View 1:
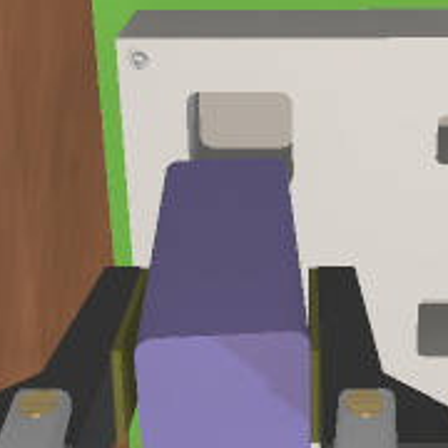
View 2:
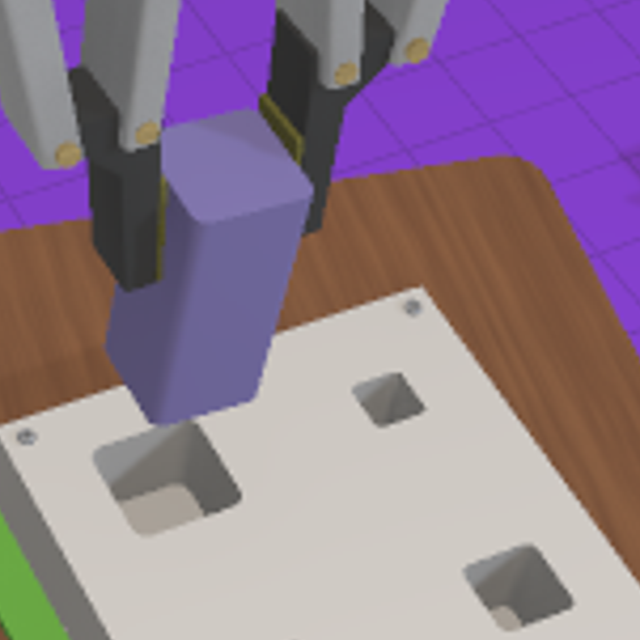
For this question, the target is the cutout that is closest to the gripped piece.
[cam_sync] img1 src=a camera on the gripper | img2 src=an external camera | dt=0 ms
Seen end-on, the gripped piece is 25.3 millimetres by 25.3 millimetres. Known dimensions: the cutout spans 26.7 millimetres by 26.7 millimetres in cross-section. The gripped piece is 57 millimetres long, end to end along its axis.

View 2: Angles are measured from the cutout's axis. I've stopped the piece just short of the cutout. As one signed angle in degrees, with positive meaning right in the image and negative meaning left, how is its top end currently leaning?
4°
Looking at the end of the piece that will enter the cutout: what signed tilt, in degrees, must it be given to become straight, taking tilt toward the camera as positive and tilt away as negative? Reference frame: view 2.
-2°
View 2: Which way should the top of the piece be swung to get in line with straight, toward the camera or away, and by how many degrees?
Toward the camera, 2°
